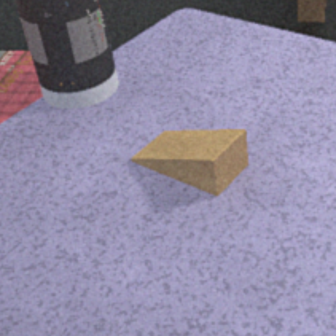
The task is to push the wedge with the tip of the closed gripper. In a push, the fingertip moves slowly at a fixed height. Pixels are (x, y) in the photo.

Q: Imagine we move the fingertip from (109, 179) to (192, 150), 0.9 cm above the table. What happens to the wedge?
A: It slides, and turns clockwise by about 35° (seen from above).
